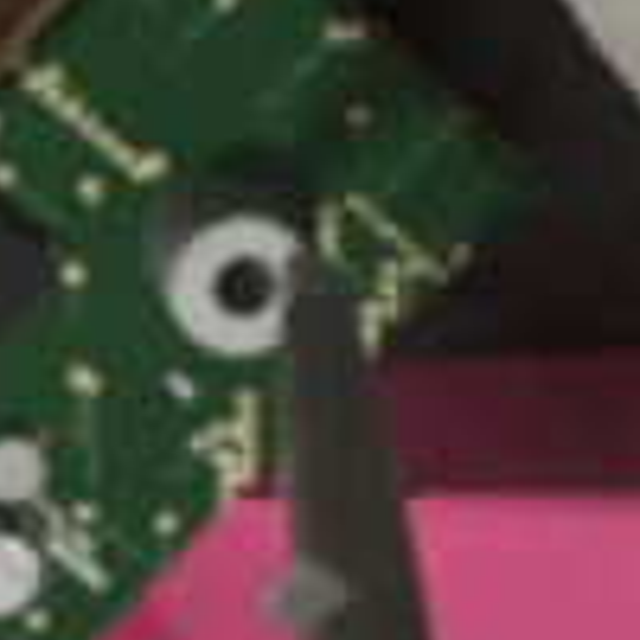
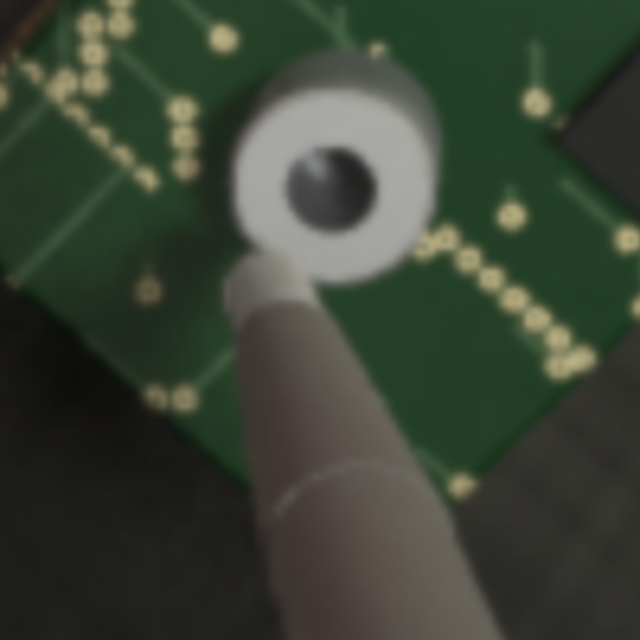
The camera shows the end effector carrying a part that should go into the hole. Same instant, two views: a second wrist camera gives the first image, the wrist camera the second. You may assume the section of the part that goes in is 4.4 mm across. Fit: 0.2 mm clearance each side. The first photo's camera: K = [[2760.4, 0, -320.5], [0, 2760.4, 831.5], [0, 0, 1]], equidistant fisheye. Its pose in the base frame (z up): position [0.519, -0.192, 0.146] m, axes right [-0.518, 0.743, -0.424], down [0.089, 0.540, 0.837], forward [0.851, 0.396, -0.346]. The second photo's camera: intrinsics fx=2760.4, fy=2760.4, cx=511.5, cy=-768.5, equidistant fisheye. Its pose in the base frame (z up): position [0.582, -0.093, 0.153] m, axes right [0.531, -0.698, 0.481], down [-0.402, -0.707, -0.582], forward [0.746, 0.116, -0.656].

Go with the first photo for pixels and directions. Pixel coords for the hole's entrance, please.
(245, 287)
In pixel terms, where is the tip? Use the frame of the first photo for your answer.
(307, 275)
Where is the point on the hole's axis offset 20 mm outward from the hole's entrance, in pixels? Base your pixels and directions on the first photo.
(309, 386)
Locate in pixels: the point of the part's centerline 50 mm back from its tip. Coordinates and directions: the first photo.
(356, 582)
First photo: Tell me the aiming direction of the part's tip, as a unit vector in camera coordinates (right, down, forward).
[0.15, -0.51, 0.85]
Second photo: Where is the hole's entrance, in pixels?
(331, 189)
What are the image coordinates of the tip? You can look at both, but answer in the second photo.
(267, 290)
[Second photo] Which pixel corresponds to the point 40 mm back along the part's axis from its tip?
(372, 586)
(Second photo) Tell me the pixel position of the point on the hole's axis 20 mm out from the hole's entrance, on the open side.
(303, 294)
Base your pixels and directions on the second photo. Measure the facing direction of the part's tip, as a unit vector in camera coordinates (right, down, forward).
[-0.18, 0.10, 0.98]
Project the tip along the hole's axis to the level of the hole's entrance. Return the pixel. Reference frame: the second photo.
(279, 250)
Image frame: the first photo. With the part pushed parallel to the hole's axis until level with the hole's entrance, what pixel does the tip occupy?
(282, 240)
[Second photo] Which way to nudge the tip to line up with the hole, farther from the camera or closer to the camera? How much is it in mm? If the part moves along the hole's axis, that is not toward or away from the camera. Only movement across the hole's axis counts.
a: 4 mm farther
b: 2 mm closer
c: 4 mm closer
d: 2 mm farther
c
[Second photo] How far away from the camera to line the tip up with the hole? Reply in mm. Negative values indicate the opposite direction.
-4
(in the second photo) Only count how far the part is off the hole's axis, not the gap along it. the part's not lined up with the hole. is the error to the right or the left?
to the left
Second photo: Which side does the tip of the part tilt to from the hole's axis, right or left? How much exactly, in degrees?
left, 10.0°
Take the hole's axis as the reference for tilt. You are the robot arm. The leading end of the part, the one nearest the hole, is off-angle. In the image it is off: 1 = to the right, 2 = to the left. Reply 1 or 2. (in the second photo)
2
